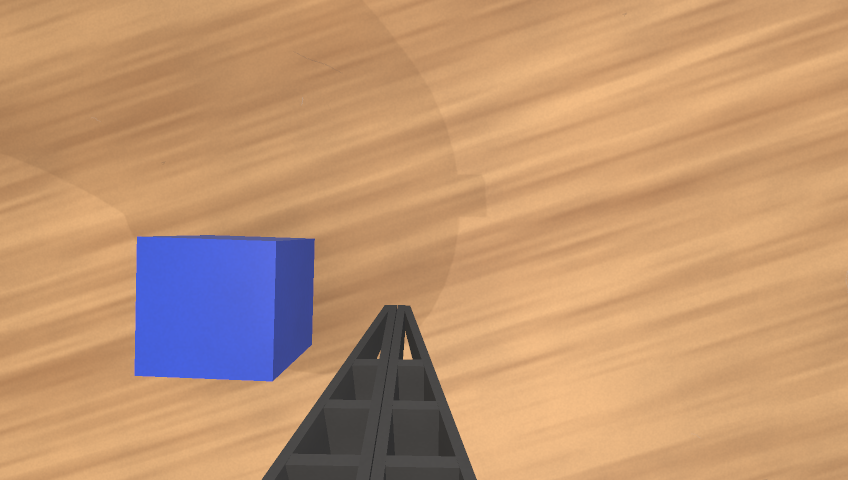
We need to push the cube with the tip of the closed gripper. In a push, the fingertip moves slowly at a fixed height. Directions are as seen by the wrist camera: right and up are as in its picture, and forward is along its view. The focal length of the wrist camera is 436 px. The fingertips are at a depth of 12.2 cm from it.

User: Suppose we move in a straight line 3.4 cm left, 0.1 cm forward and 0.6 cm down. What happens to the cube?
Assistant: It slides, and turns clockwise by about 25° (seen from above).
